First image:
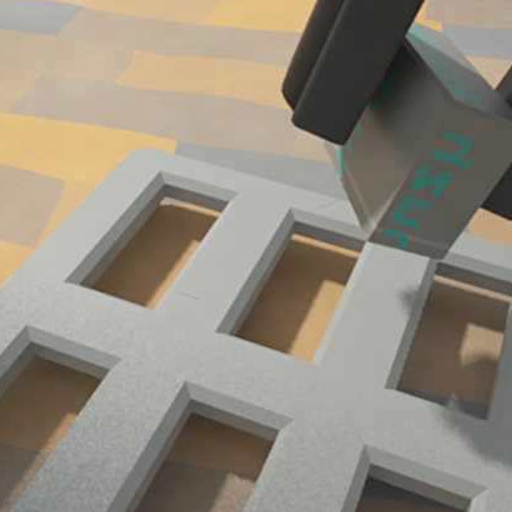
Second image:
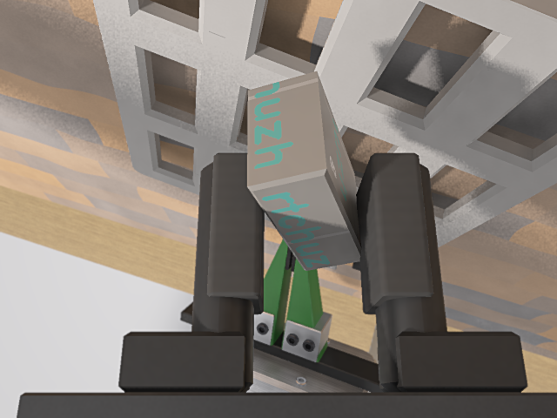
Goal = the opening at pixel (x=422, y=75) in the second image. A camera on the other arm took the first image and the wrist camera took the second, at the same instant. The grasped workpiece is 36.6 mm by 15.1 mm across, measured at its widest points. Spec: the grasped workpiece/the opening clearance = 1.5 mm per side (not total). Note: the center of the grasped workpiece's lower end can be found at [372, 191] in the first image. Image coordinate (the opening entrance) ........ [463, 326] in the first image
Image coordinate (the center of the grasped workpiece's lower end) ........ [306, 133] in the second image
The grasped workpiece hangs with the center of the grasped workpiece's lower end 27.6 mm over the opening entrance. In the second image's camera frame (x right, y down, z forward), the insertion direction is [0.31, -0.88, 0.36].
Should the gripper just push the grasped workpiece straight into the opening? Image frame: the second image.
No. Tilt the grasped workpiece's back end 19° to the left and 12° away from the viewer, pivoting on its leading end. Roll it 31° clockwise, as seen from its back end. Move the grasped workpiece 23 mm to the right and 3 mm away from the viewer. Then slide it straight in.

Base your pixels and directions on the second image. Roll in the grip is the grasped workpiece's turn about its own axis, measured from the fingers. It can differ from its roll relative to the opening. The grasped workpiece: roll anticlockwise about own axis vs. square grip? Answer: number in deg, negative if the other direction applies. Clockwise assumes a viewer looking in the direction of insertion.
19

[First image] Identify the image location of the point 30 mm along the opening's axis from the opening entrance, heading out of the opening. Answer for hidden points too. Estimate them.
[503, 213]

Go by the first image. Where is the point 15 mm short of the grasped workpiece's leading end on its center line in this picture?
[414, 122]

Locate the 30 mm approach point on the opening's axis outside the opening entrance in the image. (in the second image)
[396, 176]

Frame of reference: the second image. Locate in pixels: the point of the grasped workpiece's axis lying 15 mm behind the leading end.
[310, 185]

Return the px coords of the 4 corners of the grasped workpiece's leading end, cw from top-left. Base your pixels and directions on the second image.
[252, 89], [314, 72], [350, 170], [300, 181]

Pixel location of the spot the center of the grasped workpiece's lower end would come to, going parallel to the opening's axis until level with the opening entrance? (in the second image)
[337, 44]

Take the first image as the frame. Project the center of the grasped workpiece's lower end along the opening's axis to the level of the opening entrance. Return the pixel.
[354, 295]

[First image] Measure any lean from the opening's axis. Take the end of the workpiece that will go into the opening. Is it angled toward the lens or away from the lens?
Toward the lens

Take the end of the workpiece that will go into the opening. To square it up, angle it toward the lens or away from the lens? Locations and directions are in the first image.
Away from the lens
